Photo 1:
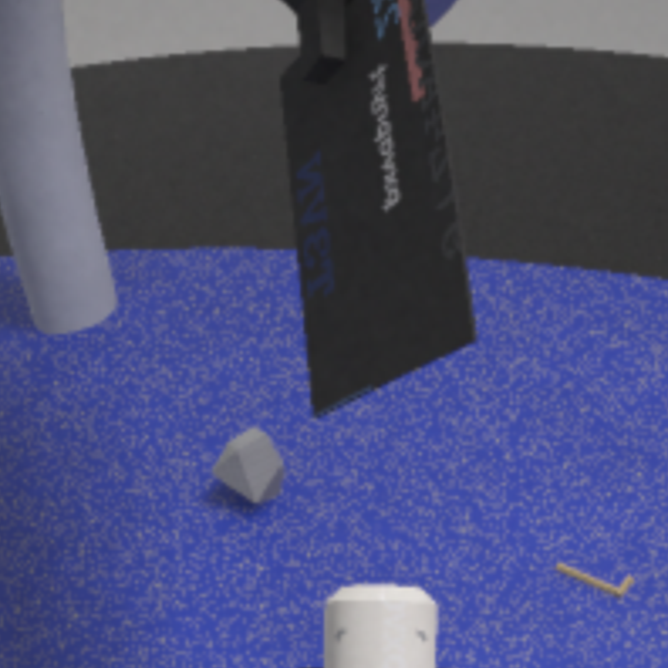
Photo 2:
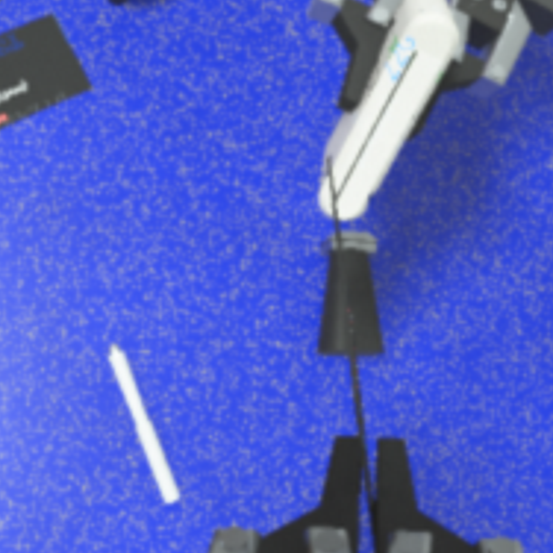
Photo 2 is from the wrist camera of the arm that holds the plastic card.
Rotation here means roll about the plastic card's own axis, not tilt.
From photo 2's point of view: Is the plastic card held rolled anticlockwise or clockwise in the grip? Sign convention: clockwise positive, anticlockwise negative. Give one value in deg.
-7
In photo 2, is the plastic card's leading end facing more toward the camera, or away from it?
away
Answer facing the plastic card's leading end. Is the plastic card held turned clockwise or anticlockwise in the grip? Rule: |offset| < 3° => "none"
clockwise
